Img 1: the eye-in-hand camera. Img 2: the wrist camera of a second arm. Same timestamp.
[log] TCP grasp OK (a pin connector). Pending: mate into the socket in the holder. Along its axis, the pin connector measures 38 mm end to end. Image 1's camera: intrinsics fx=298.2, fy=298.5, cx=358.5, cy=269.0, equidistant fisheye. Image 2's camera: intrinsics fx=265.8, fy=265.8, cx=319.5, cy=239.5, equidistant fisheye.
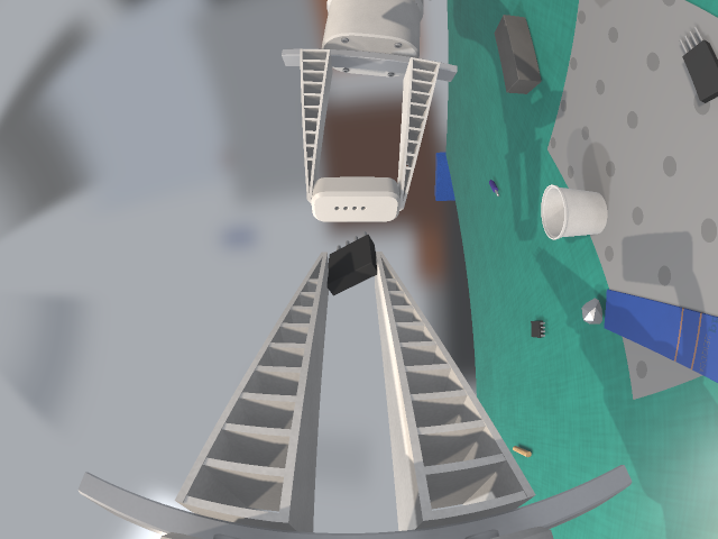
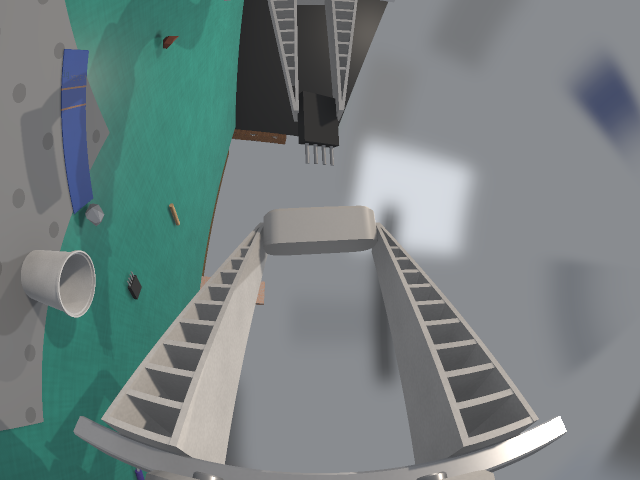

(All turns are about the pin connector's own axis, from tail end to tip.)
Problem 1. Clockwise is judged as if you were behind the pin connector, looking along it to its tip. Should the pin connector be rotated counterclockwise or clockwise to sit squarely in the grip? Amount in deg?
Clockwise, 30°
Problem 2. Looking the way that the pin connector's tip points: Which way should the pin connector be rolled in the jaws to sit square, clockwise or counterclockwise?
Clockwise
